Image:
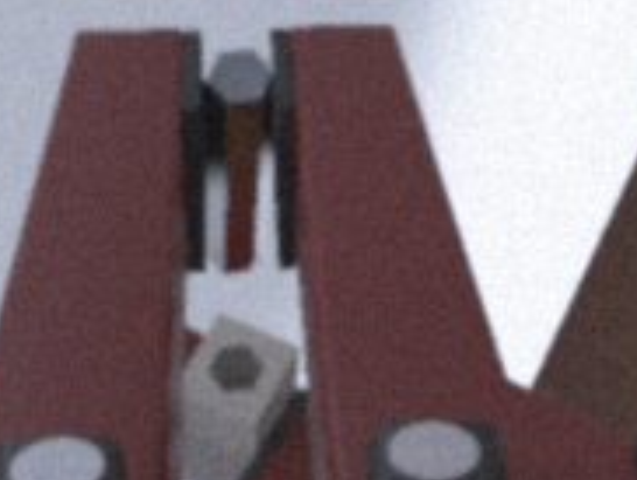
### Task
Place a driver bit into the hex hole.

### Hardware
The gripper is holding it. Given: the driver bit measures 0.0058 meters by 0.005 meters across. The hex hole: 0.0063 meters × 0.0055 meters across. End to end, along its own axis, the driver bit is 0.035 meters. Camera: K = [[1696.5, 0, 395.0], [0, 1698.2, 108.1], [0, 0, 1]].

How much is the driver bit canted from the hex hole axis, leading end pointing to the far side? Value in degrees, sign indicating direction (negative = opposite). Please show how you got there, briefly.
If it were straight, the driver bit would be seen about 32° from end-on
It's seen about 22° from end-on
Its back end leans 32 - 22 = 10° to the near side, so its leading end points to the far side
Answer: 10

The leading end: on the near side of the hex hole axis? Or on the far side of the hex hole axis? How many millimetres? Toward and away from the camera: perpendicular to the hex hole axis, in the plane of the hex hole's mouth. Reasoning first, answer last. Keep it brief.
Leading end at (234, 249), hex hole at (236, 368)
Gap along the axis ≈ 27.3 mm
Pushed straight in, it lands at (238, 384)
Its miss has a component of 16.3 px to the near side
Scale that way ≈ 8.31 px/mm
Offset = 16.3 / 8.31 = 2.0 mm
Answer: near side, 2.0 mm

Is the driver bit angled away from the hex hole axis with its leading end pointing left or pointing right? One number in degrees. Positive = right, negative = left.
-1
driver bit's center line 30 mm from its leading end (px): (239, 104)
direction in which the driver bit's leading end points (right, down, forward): [-0.10, 0.46, 0.88]
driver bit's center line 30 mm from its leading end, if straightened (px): (227, 51)
